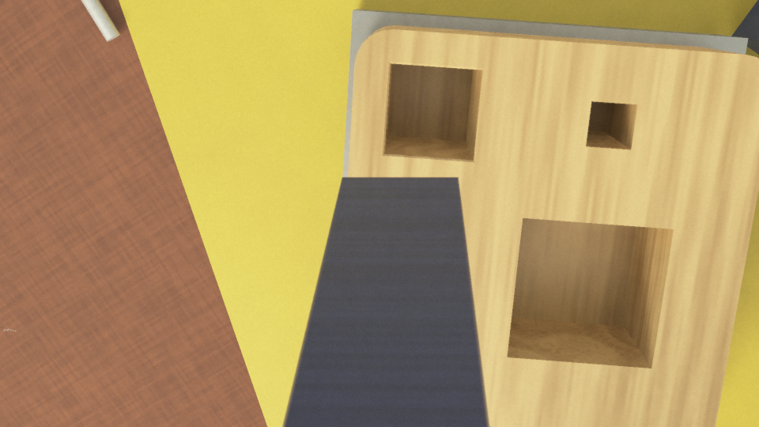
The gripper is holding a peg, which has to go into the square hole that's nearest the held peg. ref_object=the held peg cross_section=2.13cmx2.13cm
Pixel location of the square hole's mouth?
(432, 112)

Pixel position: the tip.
(400, 230)

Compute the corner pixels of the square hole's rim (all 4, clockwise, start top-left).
(390, 63), (482, 70), (473, 160), (384, 154)

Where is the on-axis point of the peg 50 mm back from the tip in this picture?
(393, 379)

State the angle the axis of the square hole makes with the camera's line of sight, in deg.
8 deg

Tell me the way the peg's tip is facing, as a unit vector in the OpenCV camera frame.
[0.04, -0.38, 0.92]

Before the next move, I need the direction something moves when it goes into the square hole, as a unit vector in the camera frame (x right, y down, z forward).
[0.03, -0.24, 0.97]

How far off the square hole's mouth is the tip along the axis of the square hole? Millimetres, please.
Unclear from nearly end-on: roughly 54 to 78 mm. A side view would settle it.

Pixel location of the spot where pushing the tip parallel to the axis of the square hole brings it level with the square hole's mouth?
(402, 163)

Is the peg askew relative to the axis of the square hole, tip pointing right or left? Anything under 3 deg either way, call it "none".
none

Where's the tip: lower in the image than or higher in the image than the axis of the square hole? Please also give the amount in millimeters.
lower, 13.4 mm

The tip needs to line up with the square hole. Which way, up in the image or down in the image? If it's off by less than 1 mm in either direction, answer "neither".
up

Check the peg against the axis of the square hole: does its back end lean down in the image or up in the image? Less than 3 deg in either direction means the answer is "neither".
down

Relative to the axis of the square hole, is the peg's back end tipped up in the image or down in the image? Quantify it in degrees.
down, 8 deg

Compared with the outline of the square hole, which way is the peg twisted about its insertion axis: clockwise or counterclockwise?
It's twisted counterclockwise.

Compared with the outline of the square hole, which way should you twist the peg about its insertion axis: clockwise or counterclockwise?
Twist it clockwise.
